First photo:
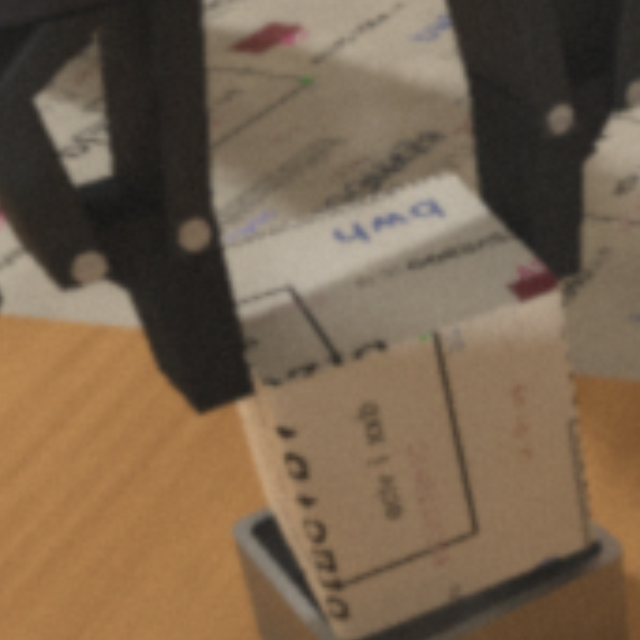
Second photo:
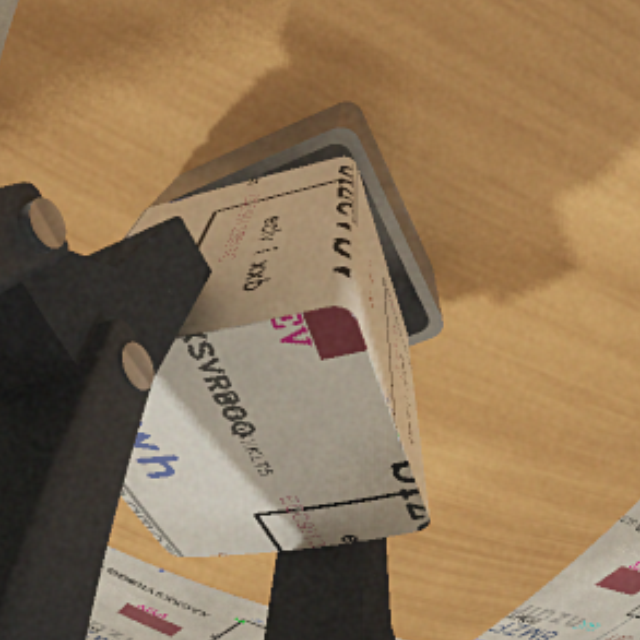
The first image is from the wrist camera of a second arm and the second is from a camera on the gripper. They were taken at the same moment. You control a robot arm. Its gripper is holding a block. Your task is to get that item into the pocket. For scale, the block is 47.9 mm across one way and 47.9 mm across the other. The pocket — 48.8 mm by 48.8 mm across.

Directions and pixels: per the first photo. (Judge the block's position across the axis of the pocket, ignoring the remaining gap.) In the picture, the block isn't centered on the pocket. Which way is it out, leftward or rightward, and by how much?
Rightward, 1.0 mm
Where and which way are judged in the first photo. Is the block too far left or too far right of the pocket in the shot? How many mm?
Right, 1.0 mm
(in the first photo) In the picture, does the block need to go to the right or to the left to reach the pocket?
It needs to go to the left.
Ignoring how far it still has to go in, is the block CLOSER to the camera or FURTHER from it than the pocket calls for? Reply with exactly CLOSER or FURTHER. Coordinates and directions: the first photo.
FURTHER
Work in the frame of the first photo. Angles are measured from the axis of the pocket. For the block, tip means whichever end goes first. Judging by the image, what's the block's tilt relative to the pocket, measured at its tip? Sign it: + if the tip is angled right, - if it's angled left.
3°
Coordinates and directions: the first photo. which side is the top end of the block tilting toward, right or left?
left
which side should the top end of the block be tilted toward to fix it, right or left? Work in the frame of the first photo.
right
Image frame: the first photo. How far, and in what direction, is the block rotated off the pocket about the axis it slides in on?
9 degrees clockwise
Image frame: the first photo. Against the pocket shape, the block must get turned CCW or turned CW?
CCW
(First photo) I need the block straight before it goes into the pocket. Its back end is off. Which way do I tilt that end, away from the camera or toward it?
Away from the camera.
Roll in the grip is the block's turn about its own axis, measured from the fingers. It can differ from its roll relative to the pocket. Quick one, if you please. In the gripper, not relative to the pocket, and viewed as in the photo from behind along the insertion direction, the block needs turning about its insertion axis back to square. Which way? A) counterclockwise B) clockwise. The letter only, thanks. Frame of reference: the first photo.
A
